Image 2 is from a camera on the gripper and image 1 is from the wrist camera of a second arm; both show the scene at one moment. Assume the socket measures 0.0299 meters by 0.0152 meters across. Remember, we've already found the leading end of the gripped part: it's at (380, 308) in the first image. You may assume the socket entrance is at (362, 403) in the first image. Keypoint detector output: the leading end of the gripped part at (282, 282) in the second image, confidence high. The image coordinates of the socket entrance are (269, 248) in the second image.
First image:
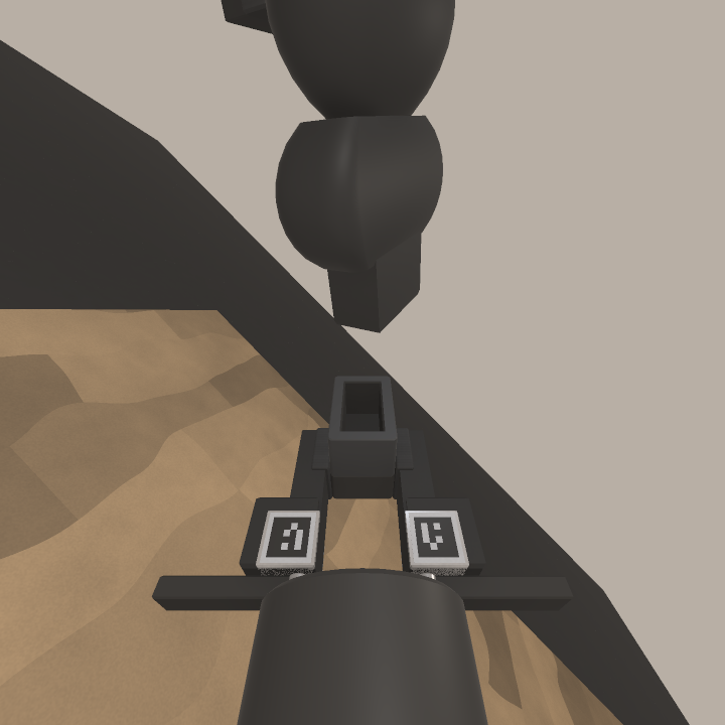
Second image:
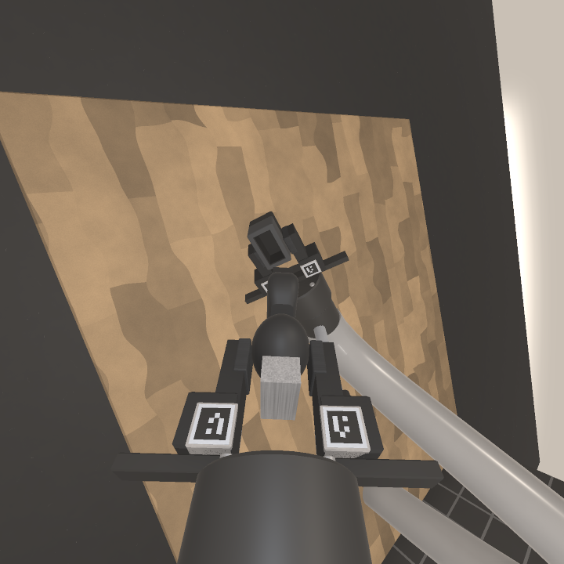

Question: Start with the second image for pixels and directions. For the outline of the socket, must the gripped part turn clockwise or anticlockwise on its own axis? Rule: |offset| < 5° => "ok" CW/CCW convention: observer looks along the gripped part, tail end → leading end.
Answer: Anticlockwise
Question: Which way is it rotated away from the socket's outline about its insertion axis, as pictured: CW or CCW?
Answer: CW
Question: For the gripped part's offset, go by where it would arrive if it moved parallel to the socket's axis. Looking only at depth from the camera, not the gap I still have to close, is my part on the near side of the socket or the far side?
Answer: It's on the far side.
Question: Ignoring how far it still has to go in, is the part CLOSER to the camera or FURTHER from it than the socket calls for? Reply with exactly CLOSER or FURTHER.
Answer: FURTHER
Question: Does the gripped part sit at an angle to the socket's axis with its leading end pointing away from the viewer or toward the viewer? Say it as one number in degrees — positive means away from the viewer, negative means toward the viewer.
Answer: -4
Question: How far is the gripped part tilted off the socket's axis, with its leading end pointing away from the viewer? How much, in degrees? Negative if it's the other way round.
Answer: -4
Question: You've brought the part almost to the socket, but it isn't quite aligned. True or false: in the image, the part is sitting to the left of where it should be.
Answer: False
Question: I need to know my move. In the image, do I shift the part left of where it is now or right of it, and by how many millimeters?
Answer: Left of it, 9 mm
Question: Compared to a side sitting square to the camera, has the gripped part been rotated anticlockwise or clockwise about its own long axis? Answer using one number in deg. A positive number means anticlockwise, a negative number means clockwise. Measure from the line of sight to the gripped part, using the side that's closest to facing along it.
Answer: -2
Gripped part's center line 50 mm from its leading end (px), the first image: (370, 99)
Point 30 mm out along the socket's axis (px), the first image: (362, 338)
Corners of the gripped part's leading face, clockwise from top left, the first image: (337, 324), (380, 288), (418, 293), (379, 333)
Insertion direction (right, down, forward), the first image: [0.00, 0.84, 0.54]
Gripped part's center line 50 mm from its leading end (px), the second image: (280, 332)
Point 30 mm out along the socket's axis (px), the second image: (269, 265)
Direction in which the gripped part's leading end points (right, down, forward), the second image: [0.02, -0.60, 0.80]
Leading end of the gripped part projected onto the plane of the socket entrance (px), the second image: (280, 254)
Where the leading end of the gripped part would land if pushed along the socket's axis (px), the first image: (376, 420)
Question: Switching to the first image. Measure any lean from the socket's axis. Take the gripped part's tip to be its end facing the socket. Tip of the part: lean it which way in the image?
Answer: Left
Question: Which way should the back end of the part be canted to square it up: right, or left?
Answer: It should be canted right.
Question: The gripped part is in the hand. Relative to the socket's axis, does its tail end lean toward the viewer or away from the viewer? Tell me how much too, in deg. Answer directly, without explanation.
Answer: Toward, 2°
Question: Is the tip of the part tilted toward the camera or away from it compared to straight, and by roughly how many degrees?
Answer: Away from the camera, 2°
